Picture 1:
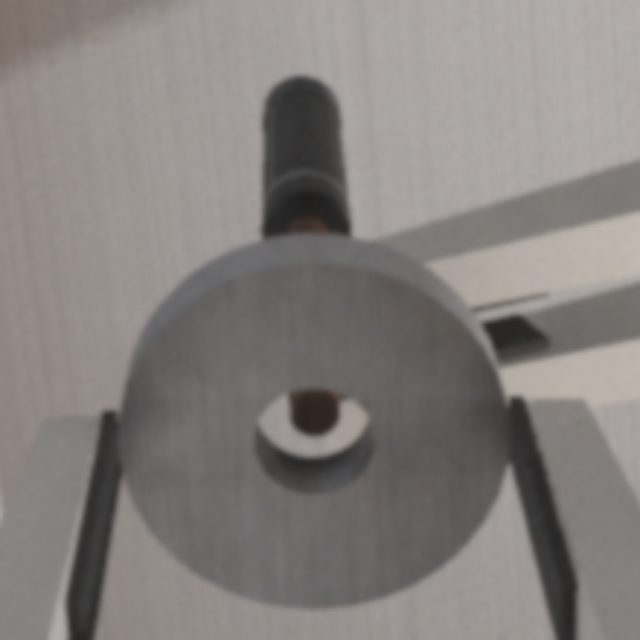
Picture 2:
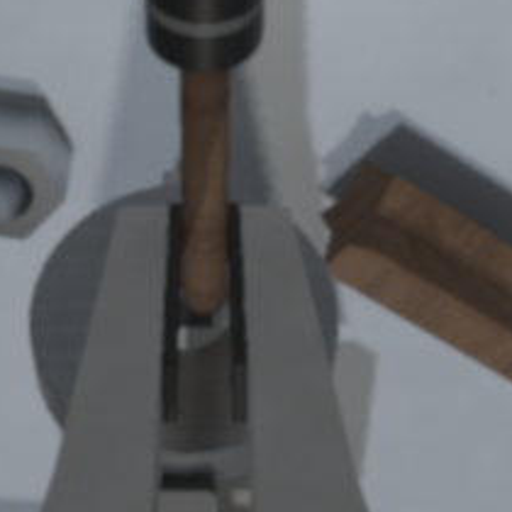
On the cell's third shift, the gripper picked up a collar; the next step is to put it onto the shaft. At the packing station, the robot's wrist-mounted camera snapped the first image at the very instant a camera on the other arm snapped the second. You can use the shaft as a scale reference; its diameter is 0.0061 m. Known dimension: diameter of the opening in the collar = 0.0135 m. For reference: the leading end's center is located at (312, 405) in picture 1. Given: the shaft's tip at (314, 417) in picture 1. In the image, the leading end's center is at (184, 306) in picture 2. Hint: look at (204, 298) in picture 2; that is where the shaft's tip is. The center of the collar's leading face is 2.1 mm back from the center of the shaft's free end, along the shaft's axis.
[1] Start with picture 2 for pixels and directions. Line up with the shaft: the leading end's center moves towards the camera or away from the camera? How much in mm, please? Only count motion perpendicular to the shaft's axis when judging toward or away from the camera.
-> Towards, 0.2 mm
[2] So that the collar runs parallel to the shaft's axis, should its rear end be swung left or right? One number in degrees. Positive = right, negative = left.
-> 0
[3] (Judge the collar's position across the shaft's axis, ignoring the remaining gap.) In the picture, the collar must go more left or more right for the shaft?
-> More right
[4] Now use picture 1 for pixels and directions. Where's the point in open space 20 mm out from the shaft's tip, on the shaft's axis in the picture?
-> (319, 517)
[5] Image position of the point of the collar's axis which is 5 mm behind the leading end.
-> (313, 428)
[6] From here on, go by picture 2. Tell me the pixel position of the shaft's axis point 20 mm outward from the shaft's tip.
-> (204, 377)
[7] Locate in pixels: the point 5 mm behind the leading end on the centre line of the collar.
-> (184, 326)
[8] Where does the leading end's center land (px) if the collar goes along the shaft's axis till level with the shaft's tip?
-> (184, 297)
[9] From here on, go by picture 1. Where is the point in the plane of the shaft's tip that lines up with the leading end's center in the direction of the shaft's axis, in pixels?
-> (312, 396)
